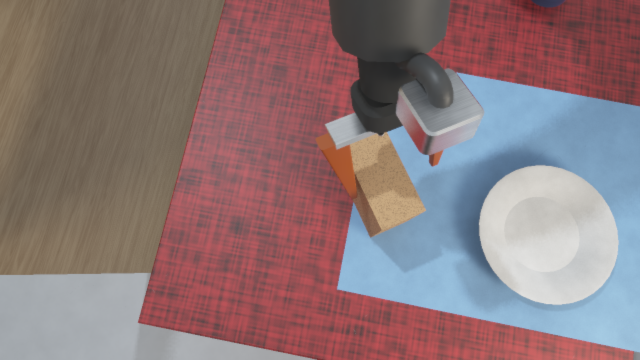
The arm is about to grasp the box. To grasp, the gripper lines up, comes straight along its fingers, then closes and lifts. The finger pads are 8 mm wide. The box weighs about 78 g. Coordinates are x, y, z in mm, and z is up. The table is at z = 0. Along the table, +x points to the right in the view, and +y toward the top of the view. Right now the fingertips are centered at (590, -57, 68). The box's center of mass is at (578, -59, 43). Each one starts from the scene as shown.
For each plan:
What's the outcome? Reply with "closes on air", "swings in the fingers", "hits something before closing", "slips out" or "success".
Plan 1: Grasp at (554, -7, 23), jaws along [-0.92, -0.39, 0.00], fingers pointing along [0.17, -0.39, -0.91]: closes on air
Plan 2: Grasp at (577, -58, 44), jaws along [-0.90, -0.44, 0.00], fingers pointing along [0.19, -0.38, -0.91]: success
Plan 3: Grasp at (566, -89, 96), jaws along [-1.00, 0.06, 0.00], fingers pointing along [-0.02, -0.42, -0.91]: closes on air
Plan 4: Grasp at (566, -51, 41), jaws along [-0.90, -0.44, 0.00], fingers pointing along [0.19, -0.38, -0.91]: success
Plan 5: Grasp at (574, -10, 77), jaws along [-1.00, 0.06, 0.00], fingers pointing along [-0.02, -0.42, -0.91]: slips out
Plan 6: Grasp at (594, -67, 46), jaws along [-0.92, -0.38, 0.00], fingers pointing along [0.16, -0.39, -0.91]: success
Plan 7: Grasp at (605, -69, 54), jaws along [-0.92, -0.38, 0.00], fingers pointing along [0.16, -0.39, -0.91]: hits something before closing
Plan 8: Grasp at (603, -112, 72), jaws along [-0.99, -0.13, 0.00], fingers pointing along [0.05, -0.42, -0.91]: slips out
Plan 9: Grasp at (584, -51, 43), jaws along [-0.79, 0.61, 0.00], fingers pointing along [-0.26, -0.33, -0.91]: hits something before closing
